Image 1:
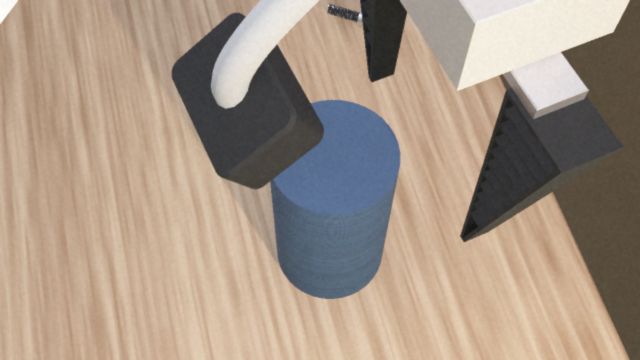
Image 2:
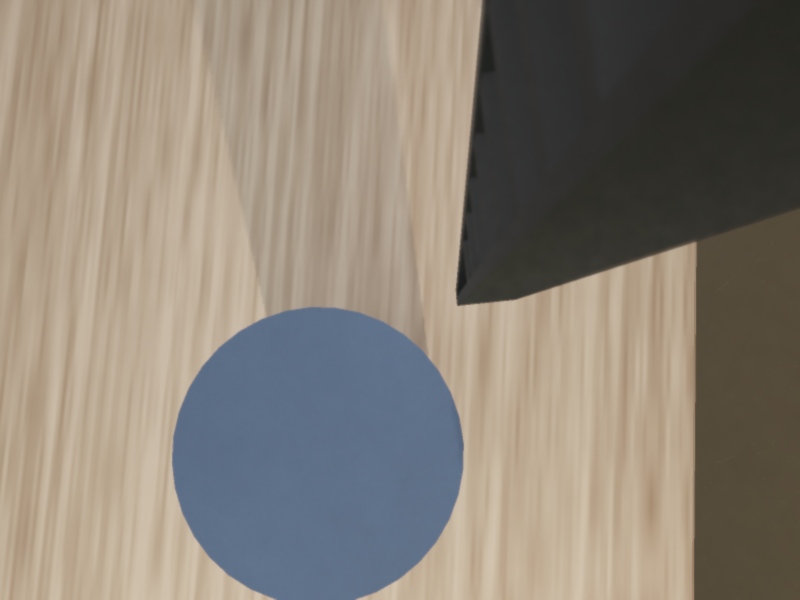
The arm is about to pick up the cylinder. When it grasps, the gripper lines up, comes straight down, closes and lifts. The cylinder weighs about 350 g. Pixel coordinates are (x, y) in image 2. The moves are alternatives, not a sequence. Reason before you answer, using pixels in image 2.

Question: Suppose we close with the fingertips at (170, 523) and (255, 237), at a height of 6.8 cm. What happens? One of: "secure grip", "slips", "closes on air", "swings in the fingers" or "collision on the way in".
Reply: Way in: clear.
Between the pads: nothing. They close 0.4 cm to the side of it.
Answer: closes on air

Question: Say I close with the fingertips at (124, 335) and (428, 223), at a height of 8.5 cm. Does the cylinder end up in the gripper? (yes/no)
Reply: Way in: clear.
Between the pads: nothing. They close 0.7 cm to the side of it.
Answer: no
